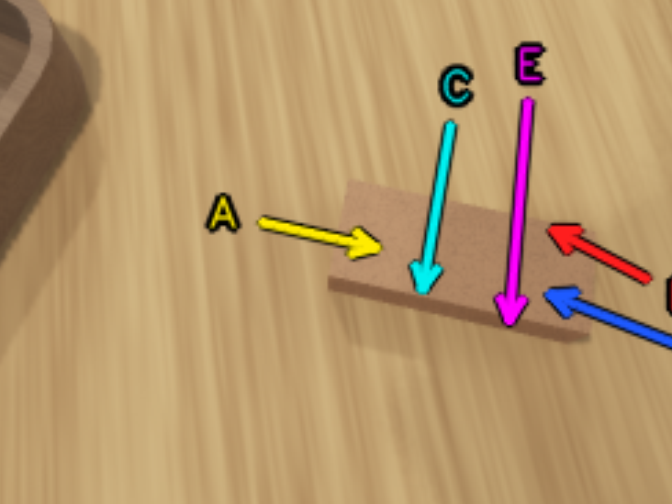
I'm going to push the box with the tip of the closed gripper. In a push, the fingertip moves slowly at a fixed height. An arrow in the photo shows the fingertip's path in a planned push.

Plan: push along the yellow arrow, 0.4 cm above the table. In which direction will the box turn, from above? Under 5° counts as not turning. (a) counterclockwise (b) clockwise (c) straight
c
